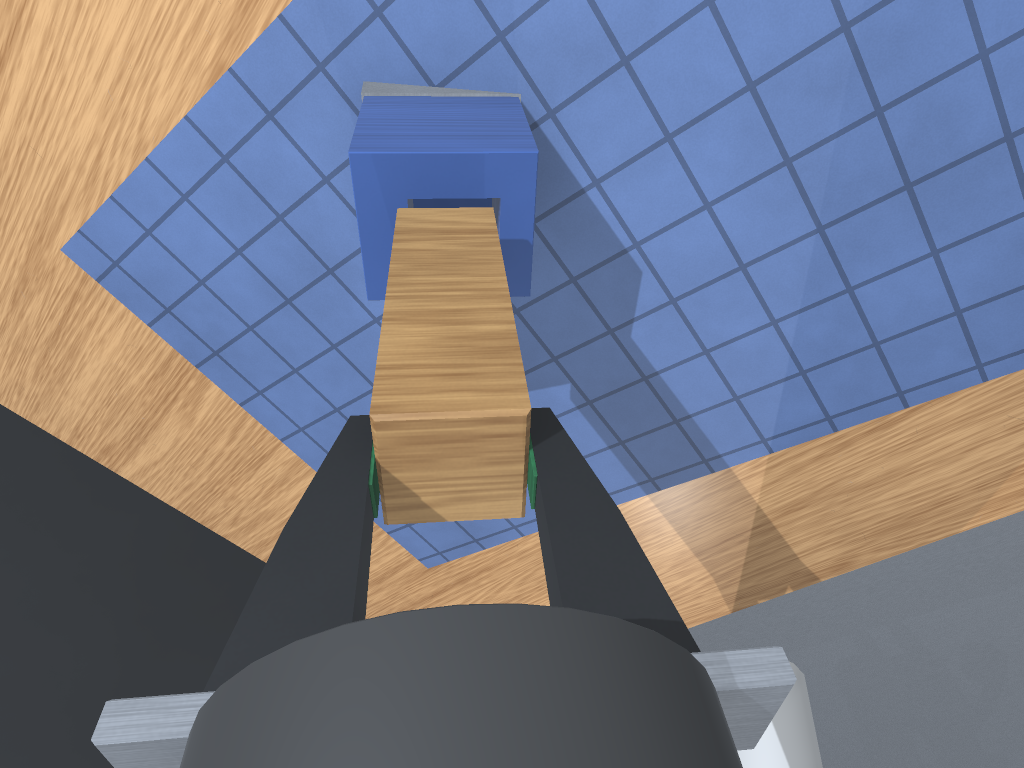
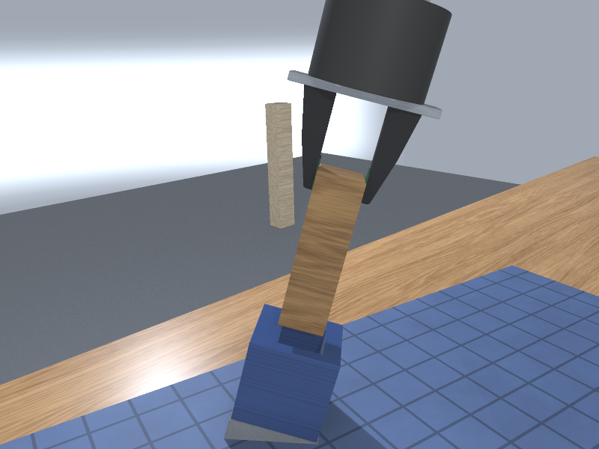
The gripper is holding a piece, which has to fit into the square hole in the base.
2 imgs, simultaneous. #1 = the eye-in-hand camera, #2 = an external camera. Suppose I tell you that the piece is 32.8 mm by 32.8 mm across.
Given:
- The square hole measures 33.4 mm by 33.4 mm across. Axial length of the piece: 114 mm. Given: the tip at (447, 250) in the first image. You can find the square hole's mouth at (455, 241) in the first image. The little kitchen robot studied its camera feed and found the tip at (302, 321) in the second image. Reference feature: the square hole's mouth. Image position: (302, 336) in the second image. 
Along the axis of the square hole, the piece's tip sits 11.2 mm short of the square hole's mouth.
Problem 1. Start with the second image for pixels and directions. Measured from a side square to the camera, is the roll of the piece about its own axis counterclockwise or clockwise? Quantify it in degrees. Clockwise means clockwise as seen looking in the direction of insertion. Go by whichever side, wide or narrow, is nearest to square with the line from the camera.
Counterclockwise, 1 degree

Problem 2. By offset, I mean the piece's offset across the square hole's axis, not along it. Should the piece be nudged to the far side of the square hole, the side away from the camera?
No

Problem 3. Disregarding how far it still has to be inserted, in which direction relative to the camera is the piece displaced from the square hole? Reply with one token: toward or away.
away

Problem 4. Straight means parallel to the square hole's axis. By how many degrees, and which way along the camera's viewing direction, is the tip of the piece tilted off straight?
3° toward the camera

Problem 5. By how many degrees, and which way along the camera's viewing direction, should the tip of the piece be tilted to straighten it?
3° away from the camera
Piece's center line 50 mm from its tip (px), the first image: (449, 322)
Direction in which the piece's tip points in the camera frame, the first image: [-0.09, -0.59, 0.80]
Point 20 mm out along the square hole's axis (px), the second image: (309, 313)
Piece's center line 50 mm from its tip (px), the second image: (319, 259)
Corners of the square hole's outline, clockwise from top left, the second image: (283, 319), (326, 331), (323, 355), (277, 342)
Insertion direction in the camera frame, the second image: [-0.24, 0.91, 0.33]
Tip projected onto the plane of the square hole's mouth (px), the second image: (298, 334)
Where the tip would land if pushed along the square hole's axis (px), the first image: (446, 236)
